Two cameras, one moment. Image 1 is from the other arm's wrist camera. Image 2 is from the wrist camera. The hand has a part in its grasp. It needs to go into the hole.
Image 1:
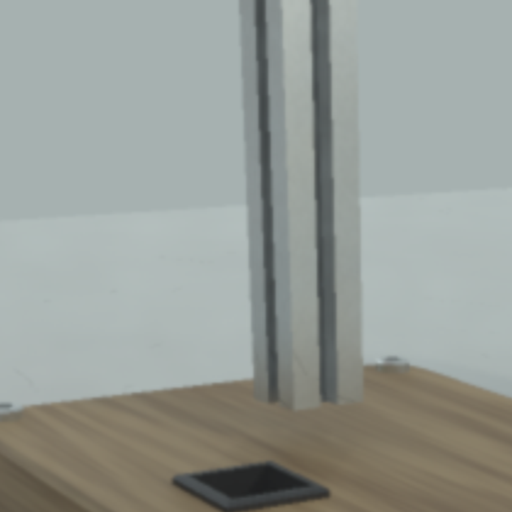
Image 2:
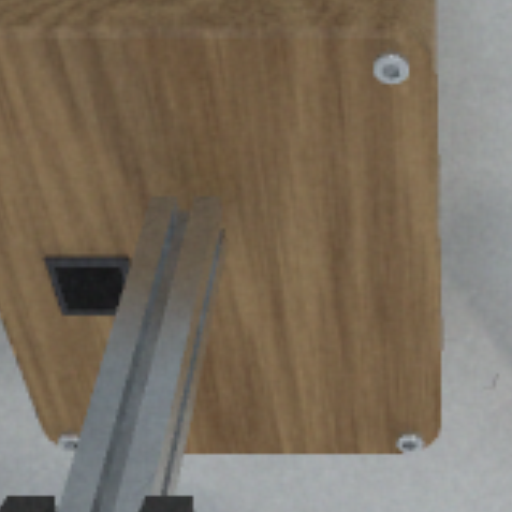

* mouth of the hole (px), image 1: (250, 480)
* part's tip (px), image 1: (308, 400)
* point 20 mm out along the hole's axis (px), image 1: (250, 300)
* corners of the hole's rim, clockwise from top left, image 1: (188, 475), (267, 463), (314, 486), (232, 499)
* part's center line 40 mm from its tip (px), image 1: (299, 61)
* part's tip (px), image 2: (189, 222)
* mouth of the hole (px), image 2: (93, 289)
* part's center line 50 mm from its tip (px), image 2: (119, 501)
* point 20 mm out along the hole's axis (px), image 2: (64, 391)
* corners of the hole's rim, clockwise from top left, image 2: (53, 267), (120, 267), (131, 310), (67, 310)
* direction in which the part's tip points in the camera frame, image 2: [0.00, -0.61, 0.79]
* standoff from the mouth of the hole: 3.1 mm
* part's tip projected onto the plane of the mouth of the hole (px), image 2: (193, 207)
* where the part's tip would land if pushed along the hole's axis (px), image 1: (308, 425)
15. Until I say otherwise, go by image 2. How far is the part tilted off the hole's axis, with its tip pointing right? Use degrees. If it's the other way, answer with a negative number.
1
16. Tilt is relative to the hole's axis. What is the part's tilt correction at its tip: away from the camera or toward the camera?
The tip needs 4° toward the camera.
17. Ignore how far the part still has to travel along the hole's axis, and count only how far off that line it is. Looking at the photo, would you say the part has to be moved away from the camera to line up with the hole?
Yes
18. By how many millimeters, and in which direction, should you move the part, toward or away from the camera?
23.2 mm away from the camera
